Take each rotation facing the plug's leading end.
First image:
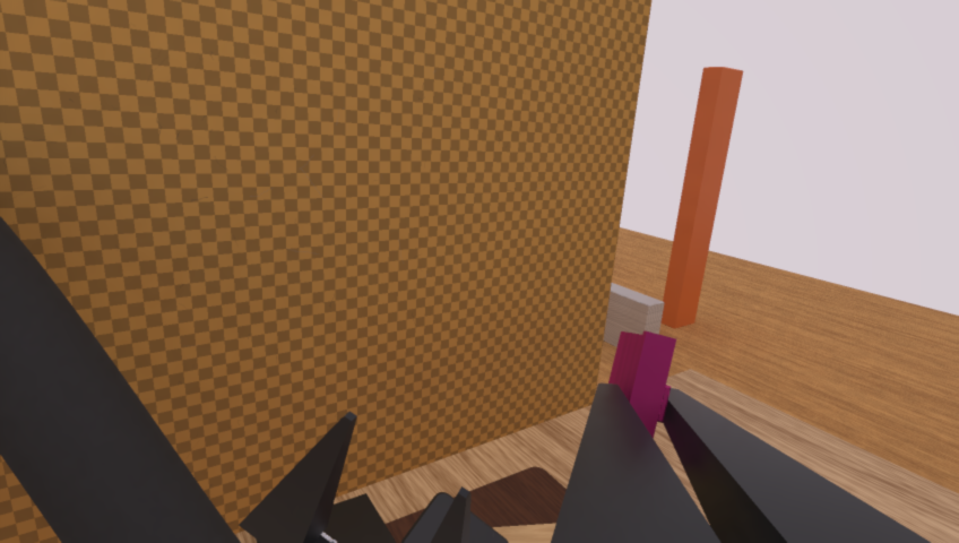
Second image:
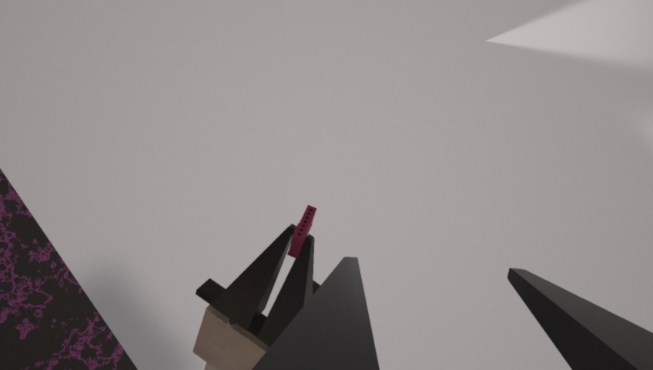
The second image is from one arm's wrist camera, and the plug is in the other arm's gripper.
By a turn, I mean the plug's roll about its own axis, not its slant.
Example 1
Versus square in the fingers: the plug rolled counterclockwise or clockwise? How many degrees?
11° counterclockwise

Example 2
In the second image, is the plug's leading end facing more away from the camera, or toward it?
toward
